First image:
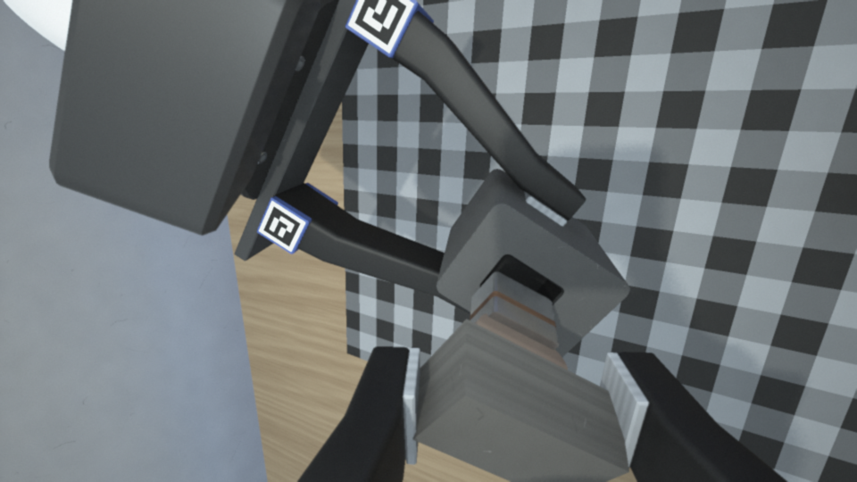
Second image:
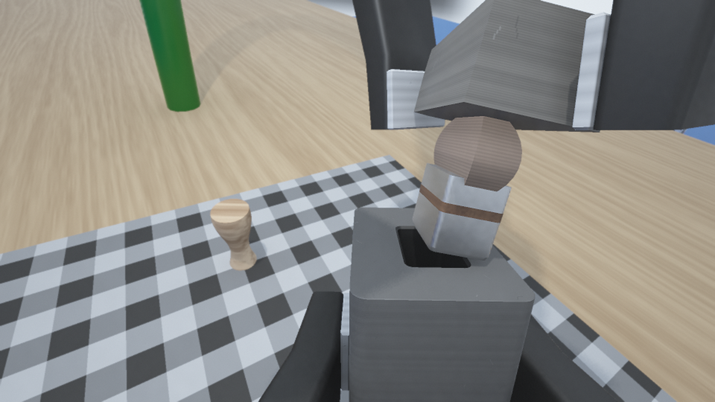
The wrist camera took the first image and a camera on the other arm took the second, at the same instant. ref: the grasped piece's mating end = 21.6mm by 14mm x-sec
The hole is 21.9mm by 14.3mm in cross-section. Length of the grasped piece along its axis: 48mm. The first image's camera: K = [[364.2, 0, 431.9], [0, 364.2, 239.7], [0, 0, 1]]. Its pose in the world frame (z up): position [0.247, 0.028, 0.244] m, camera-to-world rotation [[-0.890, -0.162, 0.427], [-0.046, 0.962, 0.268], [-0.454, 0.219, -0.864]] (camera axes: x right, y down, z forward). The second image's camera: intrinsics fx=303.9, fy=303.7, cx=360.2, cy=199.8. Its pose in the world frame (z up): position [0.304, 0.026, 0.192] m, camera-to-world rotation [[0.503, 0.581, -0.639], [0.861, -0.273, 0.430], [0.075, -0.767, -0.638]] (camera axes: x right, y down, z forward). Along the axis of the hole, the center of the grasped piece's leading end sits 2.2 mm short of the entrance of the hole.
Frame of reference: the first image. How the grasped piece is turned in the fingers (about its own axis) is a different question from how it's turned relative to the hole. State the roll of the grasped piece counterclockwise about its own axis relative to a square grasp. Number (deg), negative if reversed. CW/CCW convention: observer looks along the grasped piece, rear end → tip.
-29.1
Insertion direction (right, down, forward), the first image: [0.13, -0.39, 0.91]
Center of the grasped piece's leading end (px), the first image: (511, 298)

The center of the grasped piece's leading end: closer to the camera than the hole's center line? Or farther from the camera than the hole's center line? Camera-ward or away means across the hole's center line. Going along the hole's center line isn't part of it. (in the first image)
Farther

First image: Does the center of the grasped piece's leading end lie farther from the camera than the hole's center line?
Yes

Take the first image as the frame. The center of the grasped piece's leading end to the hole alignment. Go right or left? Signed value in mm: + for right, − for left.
3.6

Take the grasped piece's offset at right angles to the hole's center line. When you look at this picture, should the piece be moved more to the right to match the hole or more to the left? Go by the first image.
right
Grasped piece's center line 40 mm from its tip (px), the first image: (515, 420)

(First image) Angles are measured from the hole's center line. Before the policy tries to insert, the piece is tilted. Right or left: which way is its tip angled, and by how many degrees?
Right, 3.5 degrees

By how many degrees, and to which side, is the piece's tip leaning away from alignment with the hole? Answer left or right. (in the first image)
3.5 degrees, right
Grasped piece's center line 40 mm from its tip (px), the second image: (492, 76)
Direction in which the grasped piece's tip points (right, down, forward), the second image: [-0.20, 0.95, 0.23]
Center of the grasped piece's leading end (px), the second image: (444, 239)

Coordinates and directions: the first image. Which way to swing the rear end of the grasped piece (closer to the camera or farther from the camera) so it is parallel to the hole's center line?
Closer

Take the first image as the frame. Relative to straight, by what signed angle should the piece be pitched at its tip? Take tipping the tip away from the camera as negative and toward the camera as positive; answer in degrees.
-11.4°
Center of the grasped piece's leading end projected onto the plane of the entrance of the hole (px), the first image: (510, 294)
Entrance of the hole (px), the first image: (521, 289)
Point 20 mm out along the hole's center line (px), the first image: (528, 326)

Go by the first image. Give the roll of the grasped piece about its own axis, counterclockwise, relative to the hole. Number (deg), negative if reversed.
1.5

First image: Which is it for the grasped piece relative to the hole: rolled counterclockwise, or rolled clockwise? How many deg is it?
Counterclockwise, 1.5°
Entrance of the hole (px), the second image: (428, 244)
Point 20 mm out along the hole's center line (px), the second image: (436, 169)
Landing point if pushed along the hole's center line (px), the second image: (444, 246)
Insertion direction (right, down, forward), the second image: [-0.02, 0.95, 0.33]

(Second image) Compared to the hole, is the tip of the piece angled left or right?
Left.
